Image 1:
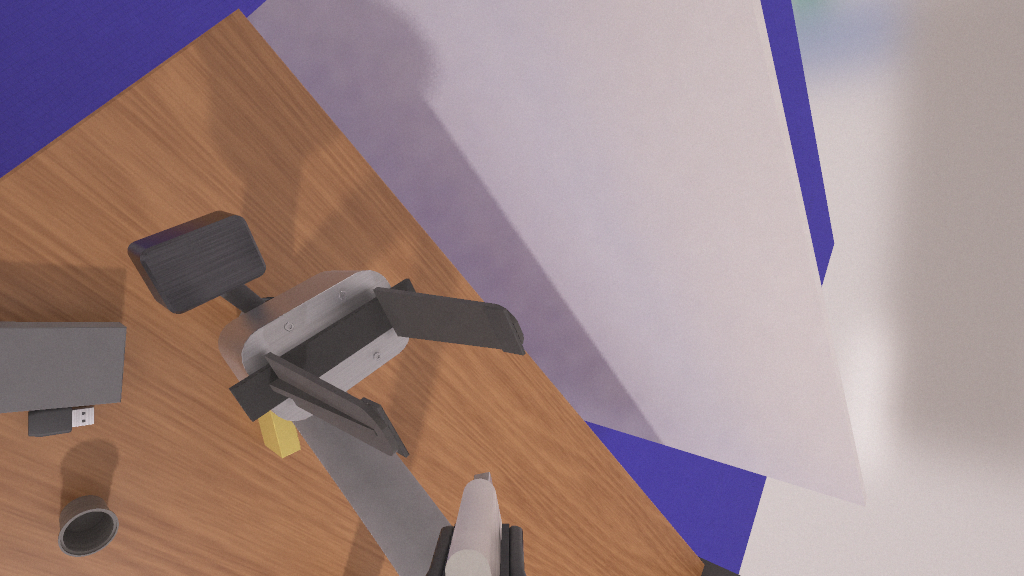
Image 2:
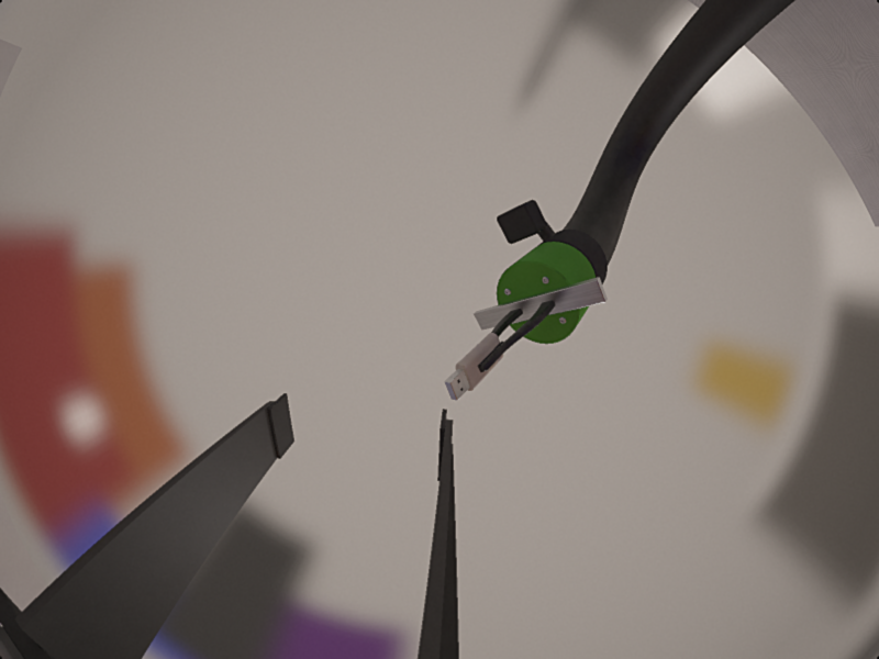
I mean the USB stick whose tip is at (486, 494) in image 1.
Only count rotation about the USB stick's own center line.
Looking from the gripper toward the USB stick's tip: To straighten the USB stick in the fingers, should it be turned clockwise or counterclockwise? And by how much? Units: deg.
clockwise, 11 degrees
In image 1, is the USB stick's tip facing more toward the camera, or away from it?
away
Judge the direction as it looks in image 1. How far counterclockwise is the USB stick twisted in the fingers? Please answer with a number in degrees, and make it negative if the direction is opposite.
11
